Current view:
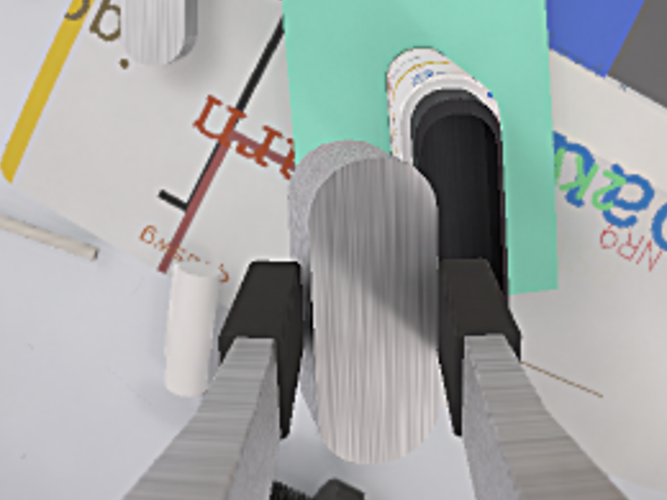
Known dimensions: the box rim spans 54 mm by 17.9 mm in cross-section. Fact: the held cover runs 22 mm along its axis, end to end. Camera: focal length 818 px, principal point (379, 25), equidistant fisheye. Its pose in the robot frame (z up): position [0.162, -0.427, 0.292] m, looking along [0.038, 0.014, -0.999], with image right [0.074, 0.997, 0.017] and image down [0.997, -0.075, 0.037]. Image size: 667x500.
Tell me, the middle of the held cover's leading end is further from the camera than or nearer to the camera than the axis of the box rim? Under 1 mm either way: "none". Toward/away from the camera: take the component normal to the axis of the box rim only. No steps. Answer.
further

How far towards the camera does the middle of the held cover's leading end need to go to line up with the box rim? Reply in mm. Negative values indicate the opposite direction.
5.4

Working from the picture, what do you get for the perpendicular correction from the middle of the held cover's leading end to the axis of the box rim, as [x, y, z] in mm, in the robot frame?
[-7.5, 24.7, 0.0]

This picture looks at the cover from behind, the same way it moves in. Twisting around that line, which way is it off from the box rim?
Clockwise.

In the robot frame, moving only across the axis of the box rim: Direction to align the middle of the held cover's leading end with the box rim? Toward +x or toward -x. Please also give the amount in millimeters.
-x, 7.5 mm

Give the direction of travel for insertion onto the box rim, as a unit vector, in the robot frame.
[0.00, 0.00, -1.00]

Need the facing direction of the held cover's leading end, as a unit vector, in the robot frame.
[0.01, -0.26, -0.97]

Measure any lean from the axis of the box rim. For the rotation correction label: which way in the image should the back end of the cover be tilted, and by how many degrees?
Left, 14.9°

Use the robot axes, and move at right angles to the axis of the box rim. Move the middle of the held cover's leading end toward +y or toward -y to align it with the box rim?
+y

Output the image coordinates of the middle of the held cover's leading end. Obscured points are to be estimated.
(347, 284)

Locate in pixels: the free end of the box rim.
(463, 225)

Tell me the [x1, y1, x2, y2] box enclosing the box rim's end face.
[415, 98, 509, 342]

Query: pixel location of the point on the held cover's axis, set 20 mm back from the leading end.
(374, 318)

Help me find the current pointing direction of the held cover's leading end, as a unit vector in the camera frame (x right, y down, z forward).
[-0.27, -0.01, 0.96]

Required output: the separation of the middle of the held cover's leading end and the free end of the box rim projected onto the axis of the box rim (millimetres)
9.7 mm

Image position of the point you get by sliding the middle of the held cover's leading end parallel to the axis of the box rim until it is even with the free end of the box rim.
(348, 268)

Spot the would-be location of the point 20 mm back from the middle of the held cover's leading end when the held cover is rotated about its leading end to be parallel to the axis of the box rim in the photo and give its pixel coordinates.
(345, 322)

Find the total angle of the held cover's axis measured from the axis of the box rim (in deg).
14.9 deg
